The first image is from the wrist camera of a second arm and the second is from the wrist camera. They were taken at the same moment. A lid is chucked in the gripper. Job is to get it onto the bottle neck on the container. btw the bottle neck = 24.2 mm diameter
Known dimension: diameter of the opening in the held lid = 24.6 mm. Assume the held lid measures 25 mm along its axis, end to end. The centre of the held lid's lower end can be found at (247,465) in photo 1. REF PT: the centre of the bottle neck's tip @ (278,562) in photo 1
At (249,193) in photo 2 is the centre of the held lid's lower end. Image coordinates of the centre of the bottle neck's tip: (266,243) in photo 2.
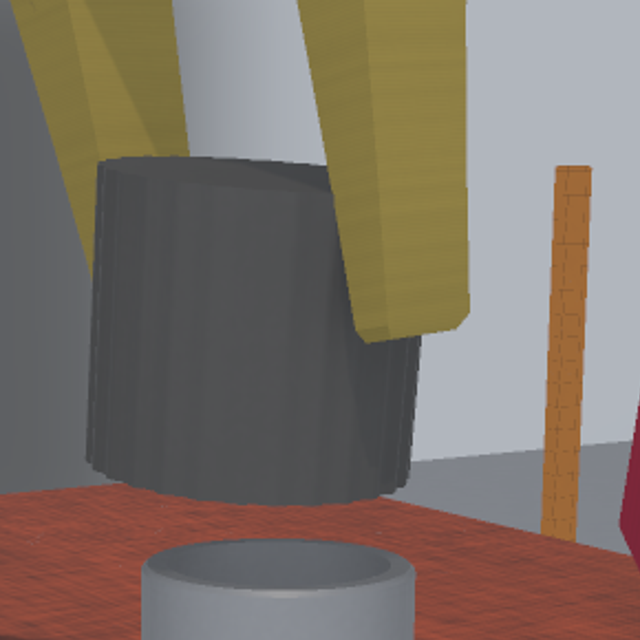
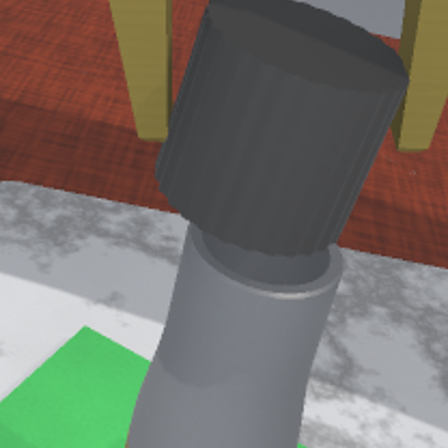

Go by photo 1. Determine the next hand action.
Tilt the lid's rear end 3 degrees left and 5 degrees away from the camera, pivoting on its bottom. Move the lid 2.8 mm right and 3.4 mm towards the camera. Then slide it straight on.
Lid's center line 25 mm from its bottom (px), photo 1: (266,179)
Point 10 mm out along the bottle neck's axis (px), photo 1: (279,450)
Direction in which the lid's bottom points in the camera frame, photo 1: [-0.07, 0.95, 0.29]
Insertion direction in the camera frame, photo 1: [-0.01, 0.98, 0.21]
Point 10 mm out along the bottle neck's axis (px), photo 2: (281,187)
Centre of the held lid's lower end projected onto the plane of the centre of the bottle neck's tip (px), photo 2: (237,238)
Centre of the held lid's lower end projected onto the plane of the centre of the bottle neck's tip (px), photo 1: (247,554)
